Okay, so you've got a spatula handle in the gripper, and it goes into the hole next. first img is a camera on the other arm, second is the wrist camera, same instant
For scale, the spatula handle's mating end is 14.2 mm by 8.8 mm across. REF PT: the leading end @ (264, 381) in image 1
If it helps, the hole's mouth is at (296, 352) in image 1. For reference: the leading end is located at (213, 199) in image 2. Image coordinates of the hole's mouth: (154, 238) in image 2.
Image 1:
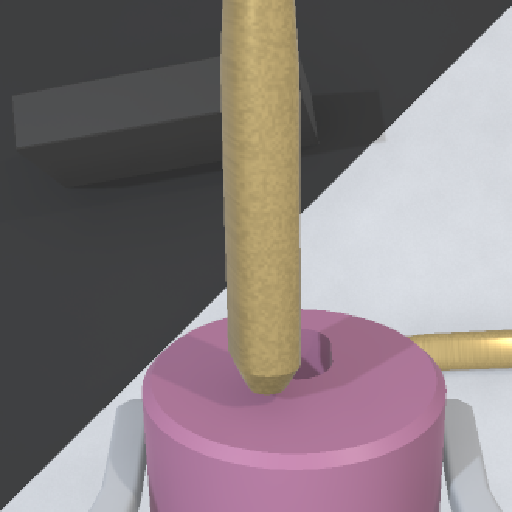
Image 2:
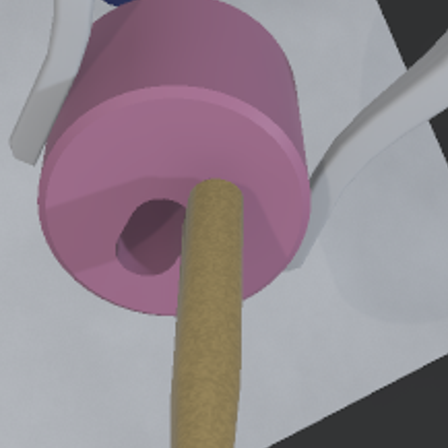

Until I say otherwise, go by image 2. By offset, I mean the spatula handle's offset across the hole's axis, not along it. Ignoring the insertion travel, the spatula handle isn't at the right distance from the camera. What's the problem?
It's too close to the camera.

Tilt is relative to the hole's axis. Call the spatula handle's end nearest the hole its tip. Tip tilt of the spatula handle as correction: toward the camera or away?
As correction, the tip should be tilted 4.5° away from the camera.

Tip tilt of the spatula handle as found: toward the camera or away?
As found, the tip is tilted 4.5° toward the camera.

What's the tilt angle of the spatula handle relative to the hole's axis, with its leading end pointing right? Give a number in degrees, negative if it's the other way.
2.3

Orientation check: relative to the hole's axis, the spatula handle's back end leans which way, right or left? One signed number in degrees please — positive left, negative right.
2.3

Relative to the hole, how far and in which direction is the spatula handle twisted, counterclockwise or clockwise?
It's twisted 17.7° counterclockwise.

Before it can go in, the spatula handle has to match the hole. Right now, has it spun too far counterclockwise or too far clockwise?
counterclockwise

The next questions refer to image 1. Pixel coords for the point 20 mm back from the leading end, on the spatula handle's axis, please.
(262, 247)

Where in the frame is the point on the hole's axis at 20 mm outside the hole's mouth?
(296, 232)

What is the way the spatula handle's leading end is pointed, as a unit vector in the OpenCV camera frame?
[0.02, 0.96, 0.28]

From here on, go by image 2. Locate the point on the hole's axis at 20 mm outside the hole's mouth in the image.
(151, 310)

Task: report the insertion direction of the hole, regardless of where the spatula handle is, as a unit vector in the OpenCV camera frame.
[0.05, -0.60, 0.80]

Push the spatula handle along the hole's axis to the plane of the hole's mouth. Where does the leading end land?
(213, 192)

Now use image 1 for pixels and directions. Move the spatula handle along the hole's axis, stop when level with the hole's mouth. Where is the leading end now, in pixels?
(264, 394)

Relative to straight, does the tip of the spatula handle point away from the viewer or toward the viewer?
toward

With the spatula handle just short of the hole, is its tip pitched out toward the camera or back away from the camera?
Out toward the camera
